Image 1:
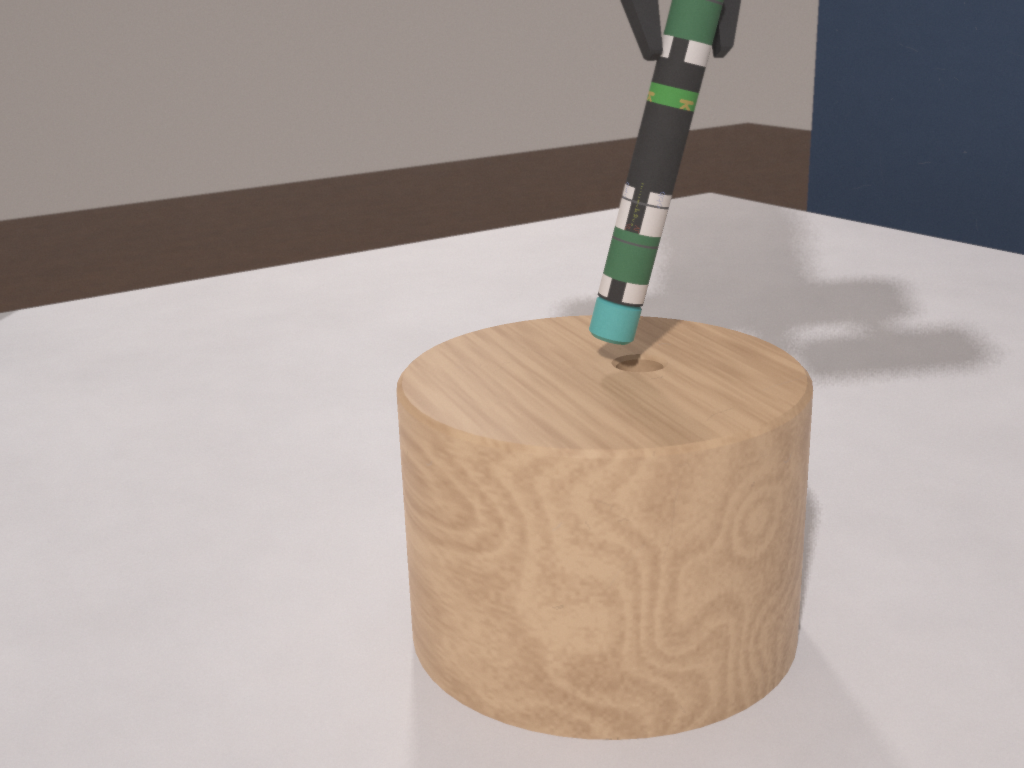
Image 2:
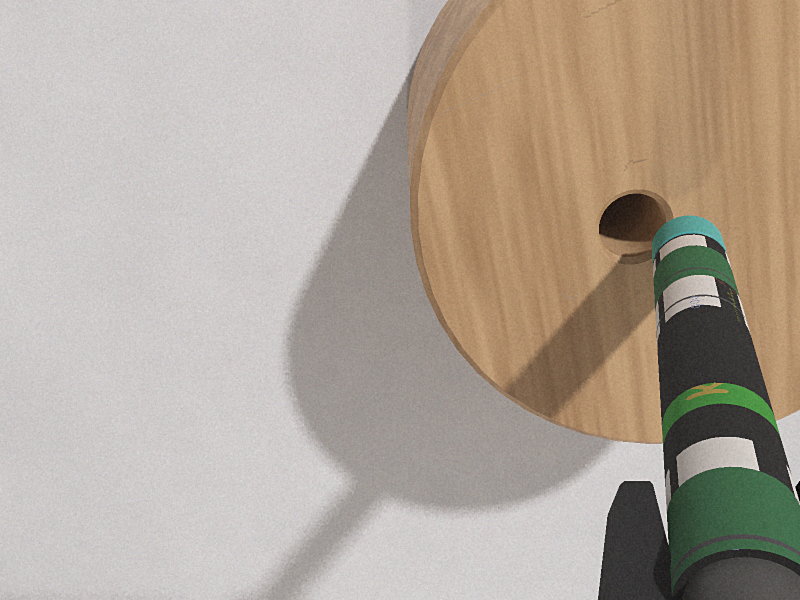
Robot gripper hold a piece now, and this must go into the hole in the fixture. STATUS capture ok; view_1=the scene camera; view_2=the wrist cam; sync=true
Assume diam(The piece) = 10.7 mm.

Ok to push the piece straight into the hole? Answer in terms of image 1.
Not yet. Swing the piece's rear end 14° left and 5° towards the camera, pivoting on its leading end. Move the piece 6.9 mm right and 0.9 mm away from the camera. Then slide it straight in.
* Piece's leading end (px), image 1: [610, 338]
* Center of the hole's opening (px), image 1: [639, 363]
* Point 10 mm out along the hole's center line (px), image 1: [640, 322]
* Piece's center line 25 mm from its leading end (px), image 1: [637, 234]
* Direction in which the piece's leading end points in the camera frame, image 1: [-0.22, 0.94, 0.28]
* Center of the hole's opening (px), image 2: [633, 227]
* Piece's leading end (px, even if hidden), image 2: [686, 245]
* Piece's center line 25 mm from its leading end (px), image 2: [697, 310]
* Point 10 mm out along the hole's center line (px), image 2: [651, 248]
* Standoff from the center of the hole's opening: 6.3 mm
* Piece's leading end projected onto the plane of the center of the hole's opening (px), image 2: [674, 232]
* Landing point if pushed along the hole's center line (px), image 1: [610, 364]
